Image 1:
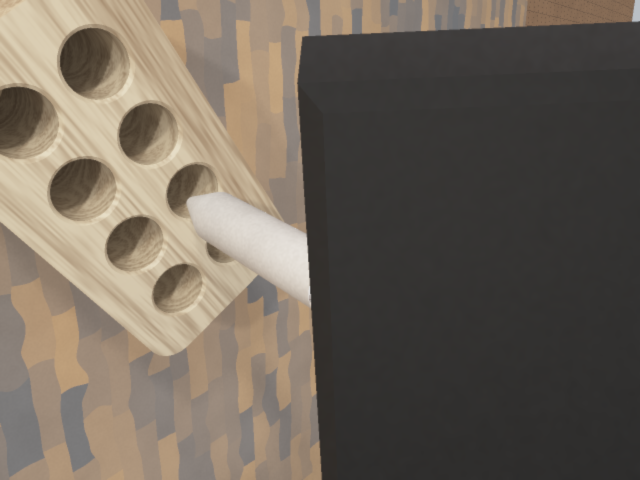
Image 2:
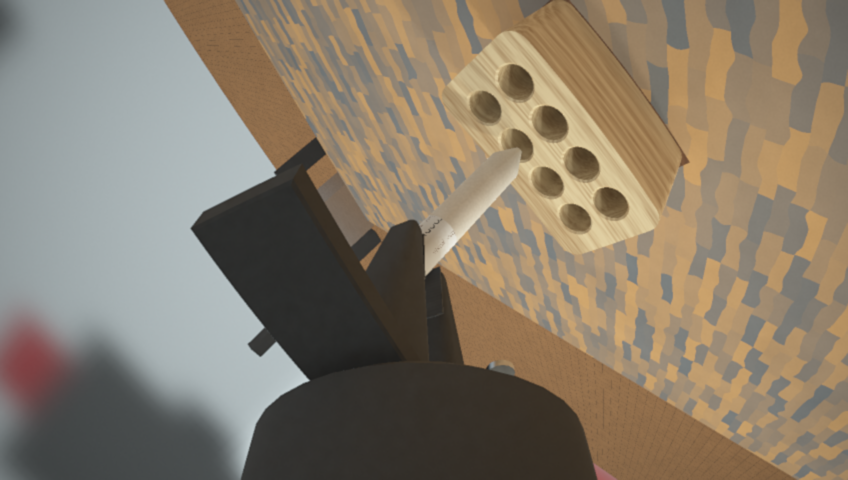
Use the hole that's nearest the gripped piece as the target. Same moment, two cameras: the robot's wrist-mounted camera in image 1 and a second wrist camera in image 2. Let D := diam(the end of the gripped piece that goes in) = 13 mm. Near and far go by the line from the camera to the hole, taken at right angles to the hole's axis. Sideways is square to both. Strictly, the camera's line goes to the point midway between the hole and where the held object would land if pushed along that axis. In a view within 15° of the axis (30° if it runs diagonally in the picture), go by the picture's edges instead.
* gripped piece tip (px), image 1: (191, 202)
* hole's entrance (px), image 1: (195, 192)
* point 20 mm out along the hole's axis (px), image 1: (235, 217)
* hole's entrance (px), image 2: (515, 145)
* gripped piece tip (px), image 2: (517, 151)
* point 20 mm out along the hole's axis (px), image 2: (492, 170)
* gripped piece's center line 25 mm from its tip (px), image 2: (485, 184)
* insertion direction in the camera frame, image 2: [0.59, -0.62, 0.51]
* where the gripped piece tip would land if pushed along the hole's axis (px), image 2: (523, 145)
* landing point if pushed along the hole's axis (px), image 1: (182, 196)

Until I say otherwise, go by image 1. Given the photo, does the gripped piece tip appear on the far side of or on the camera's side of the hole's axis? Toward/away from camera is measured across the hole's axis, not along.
camera's side

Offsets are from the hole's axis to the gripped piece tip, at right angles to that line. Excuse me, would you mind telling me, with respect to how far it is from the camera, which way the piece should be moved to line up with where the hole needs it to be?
Farther from the camera

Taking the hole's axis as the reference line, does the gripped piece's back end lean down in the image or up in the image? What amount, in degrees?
1.7° up

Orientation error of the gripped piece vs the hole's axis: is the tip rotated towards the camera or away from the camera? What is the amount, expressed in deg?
1.4° towards

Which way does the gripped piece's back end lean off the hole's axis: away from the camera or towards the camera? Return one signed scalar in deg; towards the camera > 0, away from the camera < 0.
-1.4

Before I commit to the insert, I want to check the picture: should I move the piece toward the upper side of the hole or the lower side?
Move it toward the upper side in the picture.

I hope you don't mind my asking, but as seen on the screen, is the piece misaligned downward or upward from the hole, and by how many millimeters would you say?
Downward, 2.7 mm

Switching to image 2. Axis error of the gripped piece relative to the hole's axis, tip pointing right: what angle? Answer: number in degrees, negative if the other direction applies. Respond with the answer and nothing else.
1.2
